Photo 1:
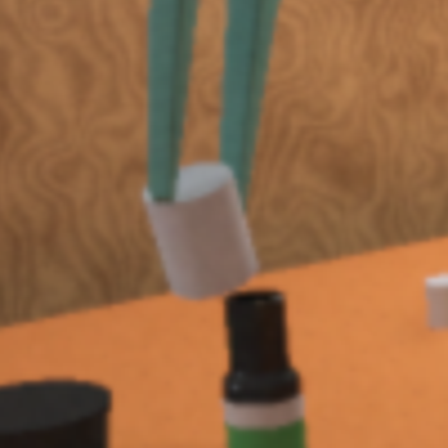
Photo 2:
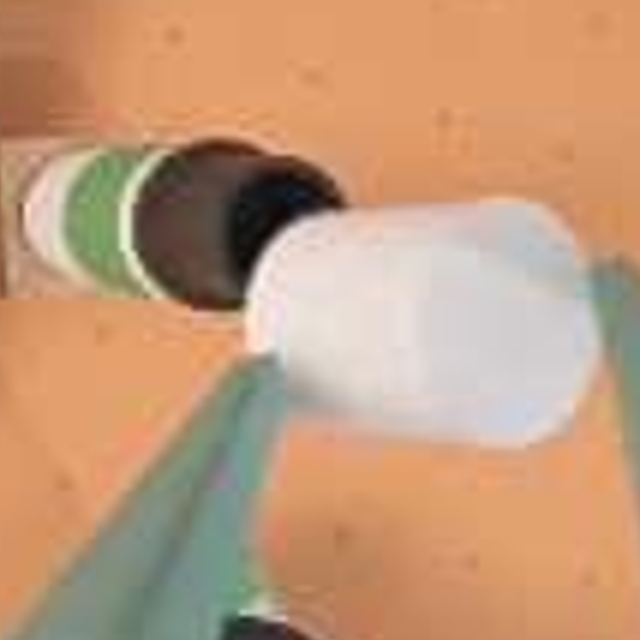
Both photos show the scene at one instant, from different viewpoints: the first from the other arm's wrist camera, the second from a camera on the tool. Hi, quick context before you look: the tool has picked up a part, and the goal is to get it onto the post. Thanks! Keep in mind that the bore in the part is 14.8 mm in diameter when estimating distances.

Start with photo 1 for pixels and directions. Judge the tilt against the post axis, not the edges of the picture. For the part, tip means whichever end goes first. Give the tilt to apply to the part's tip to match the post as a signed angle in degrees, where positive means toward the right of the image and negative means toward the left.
-10°
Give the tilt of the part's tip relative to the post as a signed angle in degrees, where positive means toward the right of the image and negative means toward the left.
+10°
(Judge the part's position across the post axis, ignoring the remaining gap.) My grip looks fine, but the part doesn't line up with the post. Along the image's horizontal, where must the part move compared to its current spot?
To the right of it.
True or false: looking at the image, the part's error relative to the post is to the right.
False
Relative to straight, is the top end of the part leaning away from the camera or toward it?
It leans 14 degrees toward the camera.
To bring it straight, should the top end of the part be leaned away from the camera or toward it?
Lean it 14 degrees away from the camera.
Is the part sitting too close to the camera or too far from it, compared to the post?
Too far
